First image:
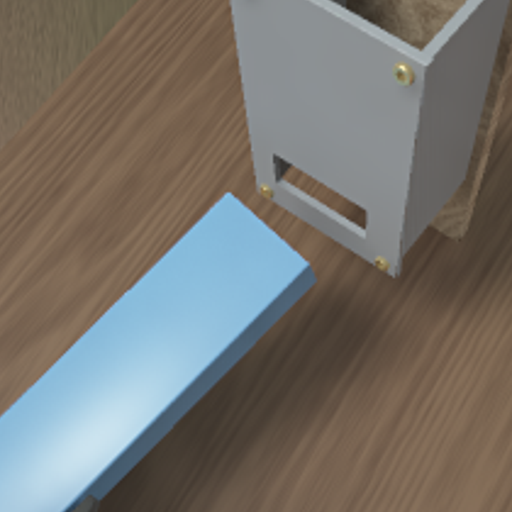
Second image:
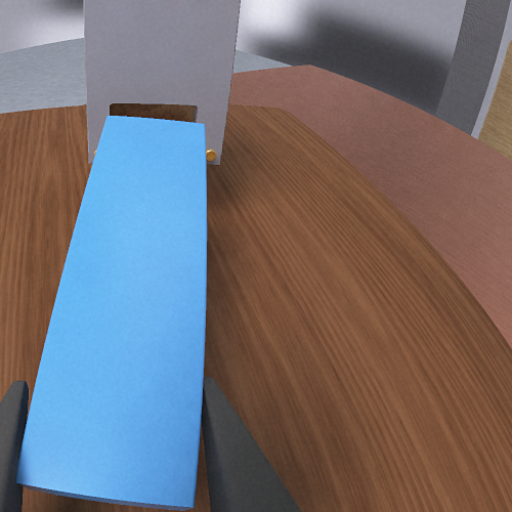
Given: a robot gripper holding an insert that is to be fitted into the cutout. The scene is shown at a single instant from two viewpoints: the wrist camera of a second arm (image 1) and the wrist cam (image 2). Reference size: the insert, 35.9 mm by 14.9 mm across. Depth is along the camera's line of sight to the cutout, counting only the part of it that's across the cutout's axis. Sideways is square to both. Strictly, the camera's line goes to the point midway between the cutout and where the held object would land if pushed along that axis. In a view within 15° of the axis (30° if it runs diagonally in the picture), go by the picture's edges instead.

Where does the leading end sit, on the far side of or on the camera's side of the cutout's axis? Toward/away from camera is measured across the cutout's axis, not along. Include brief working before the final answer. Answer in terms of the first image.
The first image: leading end at (273, 236), cutout at (319, 196)
The second image: leading end at (154, 135), cutout at (153, 121)
Let g be the gap along the axis, d the offset away from the first image's camera, and s the offset to the right in the first image
s ≈ -2.5 mm
In the first image it looks 18.9 mm out along the axis: 0.89 g + 0.46 d = 18.9
In the second image it looks -0.9 mm across the axis (right is positive): -0.65 d + 0.76 s = -0.9
Solving: g = 22.0 mm, d = -1.5 mm
Final answer: Camera's side

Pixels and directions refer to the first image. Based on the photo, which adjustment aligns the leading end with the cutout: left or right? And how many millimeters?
2.5 mm right

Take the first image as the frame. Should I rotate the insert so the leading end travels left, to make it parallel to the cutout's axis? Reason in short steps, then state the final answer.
Leading end at (273, 236)
50 mm back along its center line: (159, 350)
If it were straight, that would be at (168, 354)
The difference has a component of 10.2 px left
At about 3.42 px/mm, that's 10.2 / 3.42 = 3.0 mm
Its back end leans asin(3.0 / 50) = 3° that way, so its leading end points right
Final answer: Yes

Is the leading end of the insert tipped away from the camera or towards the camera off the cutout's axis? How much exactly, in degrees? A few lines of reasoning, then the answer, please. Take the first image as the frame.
If it were straight, the insert would be seen about 67° from end-on
It's seen about 82° from end-on
Its back end leans 82 - 67 = 15° away from the camera, so its leading end points towards the camera
Final answer: 15 deg towards

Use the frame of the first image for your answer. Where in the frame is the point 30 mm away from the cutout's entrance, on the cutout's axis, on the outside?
(262, 261)

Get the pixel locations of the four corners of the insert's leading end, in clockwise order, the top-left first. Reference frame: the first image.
(227, 191), (309, 264), (317, 281), (240, 211)

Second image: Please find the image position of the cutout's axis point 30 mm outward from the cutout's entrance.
(161, 149)

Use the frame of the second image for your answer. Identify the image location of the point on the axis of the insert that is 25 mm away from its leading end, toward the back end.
(149, 177)

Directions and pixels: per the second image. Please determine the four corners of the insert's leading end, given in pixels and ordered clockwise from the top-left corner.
(106, 115), (205, 124), (200, 155), (107, 147)

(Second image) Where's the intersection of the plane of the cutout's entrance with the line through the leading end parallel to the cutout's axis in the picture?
(149, 115)

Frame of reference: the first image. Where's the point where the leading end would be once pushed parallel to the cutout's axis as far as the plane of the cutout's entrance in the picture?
(315, 189)

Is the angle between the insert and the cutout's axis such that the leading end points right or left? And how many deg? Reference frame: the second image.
12 deg right

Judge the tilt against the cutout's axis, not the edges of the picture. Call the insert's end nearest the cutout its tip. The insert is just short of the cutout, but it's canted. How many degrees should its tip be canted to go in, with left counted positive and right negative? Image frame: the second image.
+12°
